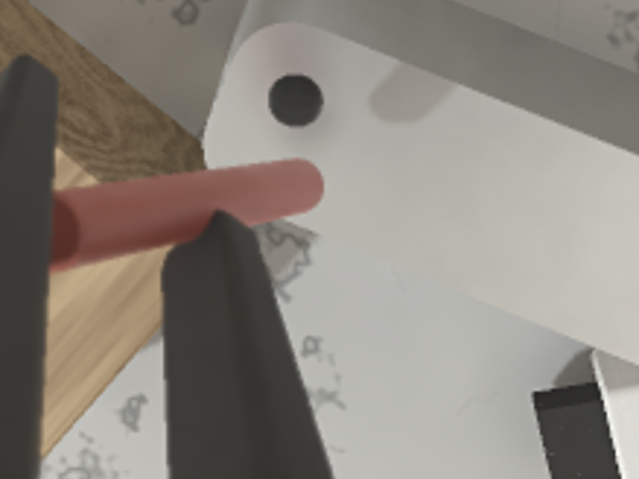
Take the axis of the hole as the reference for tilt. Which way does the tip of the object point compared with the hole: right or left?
Right
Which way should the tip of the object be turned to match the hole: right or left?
Left
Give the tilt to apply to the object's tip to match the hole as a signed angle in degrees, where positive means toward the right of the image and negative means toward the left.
-16°
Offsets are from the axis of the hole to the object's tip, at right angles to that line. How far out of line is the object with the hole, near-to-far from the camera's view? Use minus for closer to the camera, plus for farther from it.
+6 mm
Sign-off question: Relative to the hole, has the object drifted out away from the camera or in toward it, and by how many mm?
Out away from the camera, 6 mm
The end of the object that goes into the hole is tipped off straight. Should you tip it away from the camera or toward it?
toward
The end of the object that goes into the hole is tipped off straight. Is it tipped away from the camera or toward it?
away
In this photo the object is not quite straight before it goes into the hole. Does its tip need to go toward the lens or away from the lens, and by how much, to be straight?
Toward the lens, 14°
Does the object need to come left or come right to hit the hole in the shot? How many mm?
Left, 2 mm
